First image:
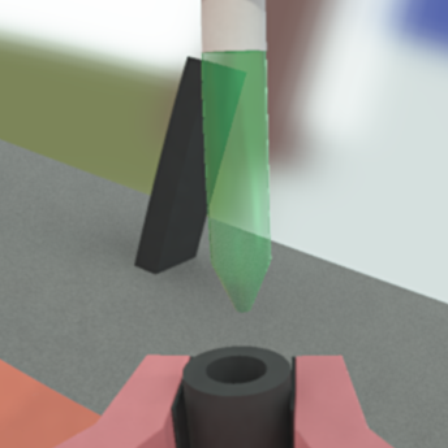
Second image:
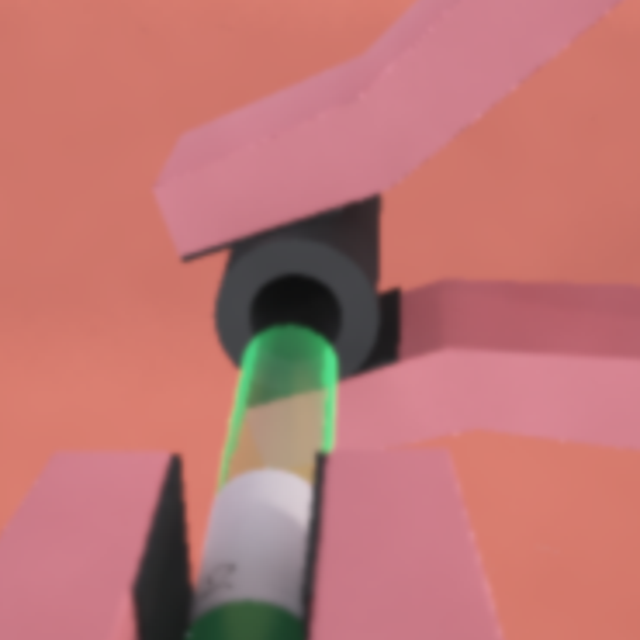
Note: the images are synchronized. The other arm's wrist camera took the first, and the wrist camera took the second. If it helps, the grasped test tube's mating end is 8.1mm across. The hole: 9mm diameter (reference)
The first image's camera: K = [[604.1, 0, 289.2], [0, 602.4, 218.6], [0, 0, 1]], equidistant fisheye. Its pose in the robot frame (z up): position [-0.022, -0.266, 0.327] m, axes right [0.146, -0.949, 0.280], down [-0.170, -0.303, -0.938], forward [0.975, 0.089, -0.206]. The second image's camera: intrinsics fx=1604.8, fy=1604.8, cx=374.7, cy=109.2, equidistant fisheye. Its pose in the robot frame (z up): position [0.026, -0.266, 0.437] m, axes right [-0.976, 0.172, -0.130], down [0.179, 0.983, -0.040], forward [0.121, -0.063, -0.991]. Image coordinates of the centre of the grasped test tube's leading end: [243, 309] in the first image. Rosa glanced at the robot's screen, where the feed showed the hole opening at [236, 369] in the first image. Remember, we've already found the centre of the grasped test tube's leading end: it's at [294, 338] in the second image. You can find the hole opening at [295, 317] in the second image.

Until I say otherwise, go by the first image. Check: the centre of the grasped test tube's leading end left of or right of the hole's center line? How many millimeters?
right, 1.4 mm

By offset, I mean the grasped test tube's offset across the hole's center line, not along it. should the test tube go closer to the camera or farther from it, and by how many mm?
farther from the camera, 1.2 mm
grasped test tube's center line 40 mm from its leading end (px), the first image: [232, 7]
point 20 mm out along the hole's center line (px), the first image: [229, 235]
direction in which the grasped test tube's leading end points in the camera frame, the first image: [0.02, 0.97, 0.24]
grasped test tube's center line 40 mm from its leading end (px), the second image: [263, 562]
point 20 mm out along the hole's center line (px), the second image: [281, 404]
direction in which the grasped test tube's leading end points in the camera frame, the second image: [0.00, -0.23, 0.97]
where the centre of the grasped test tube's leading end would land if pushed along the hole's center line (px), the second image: [300, 300]
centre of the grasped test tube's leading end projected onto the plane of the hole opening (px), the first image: [246, 372]
